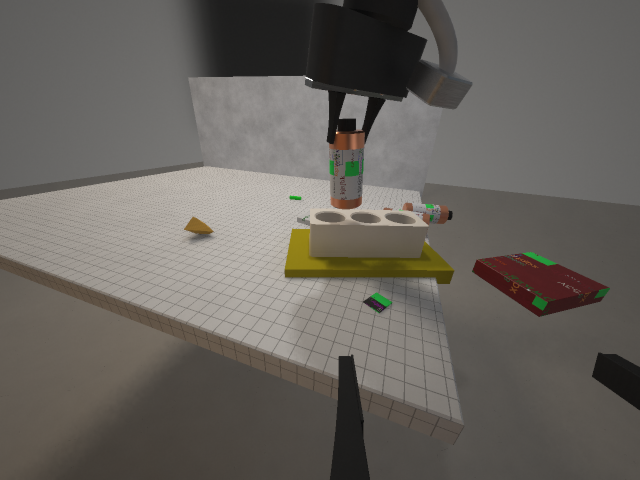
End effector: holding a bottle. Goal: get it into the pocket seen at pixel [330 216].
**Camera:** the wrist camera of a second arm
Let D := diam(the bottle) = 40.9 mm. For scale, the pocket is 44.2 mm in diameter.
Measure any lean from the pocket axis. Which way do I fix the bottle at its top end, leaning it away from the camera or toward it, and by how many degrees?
Away from the camera, 3°
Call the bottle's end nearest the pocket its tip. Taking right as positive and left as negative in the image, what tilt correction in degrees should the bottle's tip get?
-4°
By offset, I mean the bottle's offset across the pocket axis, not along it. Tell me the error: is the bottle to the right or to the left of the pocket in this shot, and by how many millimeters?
To the right, 20 millimeters
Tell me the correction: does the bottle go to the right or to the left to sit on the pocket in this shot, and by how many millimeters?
To the left, 20 millimeters
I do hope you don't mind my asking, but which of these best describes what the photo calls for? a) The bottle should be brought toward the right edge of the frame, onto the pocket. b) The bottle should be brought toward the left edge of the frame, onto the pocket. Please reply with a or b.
b
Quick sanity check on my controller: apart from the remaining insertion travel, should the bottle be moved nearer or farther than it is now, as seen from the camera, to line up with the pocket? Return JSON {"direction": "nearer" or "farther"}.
{"direction": "farther"}
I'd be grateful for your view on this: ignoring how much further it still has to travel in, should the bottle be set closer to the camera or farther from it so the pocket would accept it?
farther
